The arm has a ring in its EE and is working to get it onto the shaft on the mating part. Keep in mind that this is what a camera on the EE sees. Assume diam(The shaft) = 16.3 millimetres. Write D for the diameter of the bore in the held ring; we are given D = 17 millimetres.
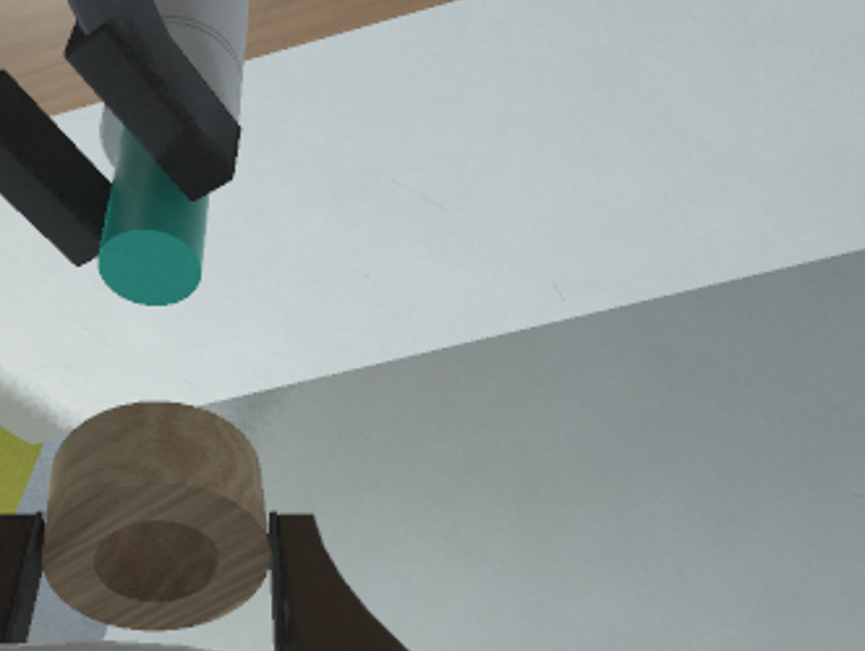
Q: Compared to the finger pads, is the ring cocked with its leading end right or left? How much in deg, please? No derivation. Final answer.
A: Left, 3 deg
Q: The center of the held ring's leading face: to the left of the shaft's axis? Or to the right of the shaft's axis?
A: Right
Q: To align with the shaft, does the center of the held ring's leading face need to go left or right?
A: Left
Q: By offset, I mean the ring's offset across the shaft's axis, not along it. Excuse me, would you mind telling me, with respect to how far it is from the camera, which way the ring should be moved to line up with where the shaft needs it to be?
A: Nearer the camera
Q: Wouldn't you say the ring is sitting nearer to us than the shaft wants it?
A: No
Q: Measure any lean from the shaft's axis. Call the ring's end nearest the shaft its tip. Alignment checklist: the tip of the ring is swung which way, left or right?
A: left
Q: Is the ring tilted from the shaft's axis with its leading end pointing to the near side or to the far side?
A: Far side
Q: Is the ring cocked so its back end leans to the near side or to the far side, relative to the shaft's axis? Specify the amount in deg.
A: Near side, 13 deg
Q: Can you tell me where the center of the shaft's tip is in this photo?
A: x=149, y=269
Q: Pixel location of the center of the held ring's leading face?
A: x=156, y=479
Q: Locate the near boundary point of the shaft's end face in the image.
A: x=154, y=230
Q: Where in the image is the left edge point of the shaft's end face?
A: x=97, y=261
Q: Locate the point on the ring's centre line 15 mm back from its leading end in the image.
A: x=157, y=557
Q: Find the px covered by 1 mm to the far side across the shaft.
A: 4.6
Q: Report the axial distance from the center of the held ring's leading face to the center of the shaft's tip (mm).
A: 31.4 mm
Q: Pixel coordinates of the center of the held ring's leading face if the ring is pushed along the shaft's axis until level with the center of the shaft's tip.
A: x=175, y=320
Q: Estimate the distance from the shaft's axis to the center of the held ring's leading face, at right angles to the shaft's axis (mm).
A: 11.9 mm
